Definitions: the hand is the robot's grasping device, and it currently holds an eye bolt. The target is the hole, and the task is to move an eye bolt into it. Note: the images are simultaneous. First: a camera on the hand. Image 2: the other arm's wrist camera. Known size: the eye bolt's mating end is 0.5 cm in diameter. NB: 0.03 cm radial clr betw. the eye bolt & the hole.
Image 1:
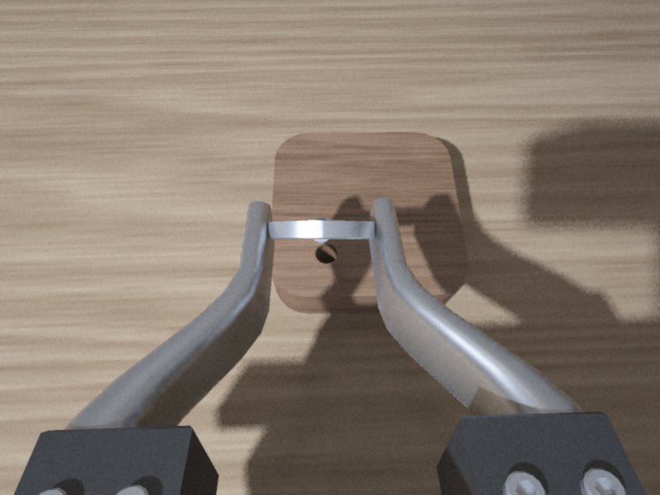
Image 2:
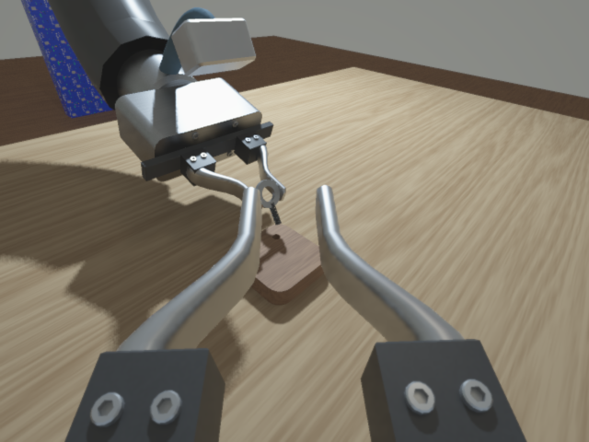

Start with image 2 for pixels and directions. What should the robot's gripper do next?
Tilt the eye bolt's back end 21° to the right and 20° toward the viewer, pivoting on its bottom. Move the eye bolt 1 mm to the left and 1 mm toward the viewer. Then slide it straight in.
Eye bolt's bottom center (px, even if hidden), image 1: [320, 230]
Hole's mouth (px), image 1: [326, 253]
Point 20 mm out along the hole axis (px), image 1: [326, 213]
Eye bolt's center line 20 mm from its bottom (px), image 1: [321, 230]
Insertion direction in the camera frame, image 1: [0.00, 0.45, 0.89]
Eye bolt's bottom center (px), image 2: [278, 223]
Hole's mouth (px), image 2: [276, 236]
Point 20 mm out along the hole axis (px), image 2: [276, 214]
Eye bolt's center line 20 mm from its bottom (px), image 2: [268, 197]
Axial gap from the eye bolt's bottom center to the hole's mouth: 11 mm
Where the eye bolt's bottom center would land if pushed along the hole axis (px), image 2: [278, 236]
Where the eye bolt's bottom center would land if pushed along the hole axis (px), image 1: [320, 251]
